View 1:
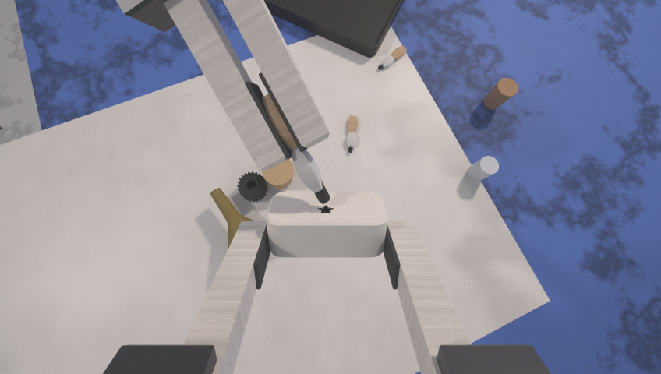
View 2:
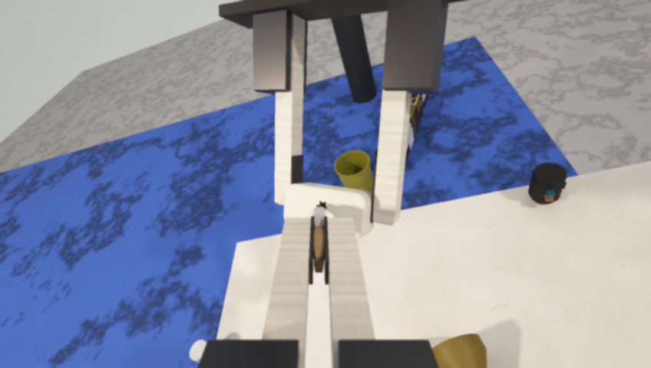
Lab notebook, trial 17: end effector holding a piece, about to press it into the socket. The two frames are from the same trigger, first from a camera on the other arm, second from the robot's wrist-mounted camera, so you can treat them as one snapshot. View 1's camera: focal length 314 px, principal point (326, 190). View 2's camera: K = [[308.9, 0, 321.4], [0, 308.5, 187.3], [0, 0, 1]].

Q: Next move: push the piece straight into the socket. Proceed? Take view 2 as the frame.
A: Not yet. Tilt the piece's back end 28° up in the image and 21° away from the camera, pivoting on its leading end. Then guide it straight in.
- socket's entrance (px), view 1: (325, 209)
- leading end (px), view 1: (325, 202)
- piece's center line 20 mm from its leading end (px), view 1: (299, 154)
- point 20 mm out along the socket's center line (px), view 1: (325, 161)
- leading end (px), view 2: (319, 206)
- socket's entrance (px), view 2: (322, 205)
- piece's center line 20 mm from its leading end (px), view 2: (319, 229)
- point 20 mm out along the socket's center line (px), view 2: (301, 211)
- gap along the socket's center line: 3.3 mm
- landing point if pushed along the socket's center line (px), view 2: (322, 205)
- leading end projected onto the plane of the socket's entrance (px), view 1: (325, 209)

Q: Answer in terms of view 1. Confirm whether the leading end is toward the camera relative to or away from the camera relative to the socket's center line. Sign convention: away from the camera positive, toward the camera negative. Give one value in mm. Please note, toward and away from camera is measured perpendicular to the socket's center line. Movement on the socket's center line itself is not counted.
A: 0.0
